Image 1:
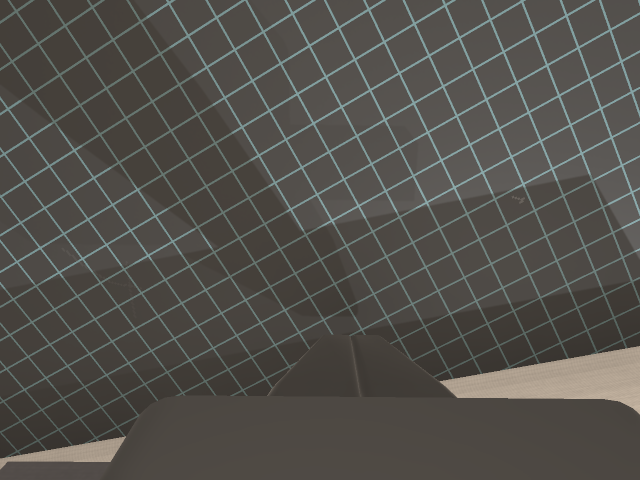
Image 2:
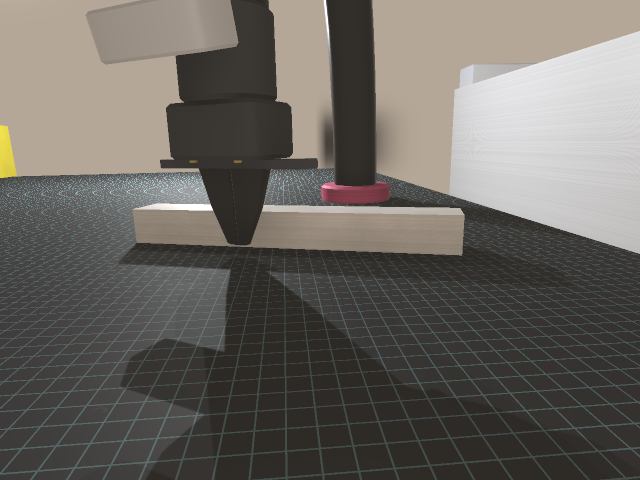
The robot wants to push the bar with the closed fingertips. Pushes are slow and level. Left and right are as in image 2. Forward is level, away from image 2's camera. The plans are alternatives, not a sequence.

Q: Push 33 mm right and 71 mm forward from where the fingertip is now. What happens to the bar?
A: It slides, and turns clockwise by about 25° (seen from above).

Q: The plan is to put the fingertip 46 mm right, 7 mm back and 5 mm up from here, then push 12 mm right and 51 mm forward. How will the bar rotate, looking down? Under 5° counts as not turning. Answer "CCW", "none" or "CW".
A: CCW

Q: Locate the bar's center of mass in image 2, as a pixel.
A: [289, 226]

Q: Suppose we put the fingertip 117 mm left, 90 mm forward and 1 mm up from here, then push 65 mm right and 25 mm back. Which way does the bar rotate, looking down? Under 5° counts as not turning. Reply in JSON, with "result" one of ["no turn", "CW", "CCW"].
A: {"result": "no turn"}

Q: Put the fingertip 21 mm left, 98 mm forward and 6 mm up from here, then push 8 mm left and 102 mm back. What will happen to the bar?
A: It slides, and turns counterclockwise by about 30° (seen from above).

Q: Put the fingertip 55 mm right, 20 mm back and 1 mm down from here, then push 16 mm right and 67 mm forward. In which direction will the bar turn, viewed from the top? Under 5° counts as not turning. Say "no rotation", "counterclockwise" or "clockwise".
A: counterclockwise

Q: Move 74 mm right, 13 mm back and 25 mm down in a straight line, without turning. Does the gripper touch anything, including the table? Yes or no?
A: Yes

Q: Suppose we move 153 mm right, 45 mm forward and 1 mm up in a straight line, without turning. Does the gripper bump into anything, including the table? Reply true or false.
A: true
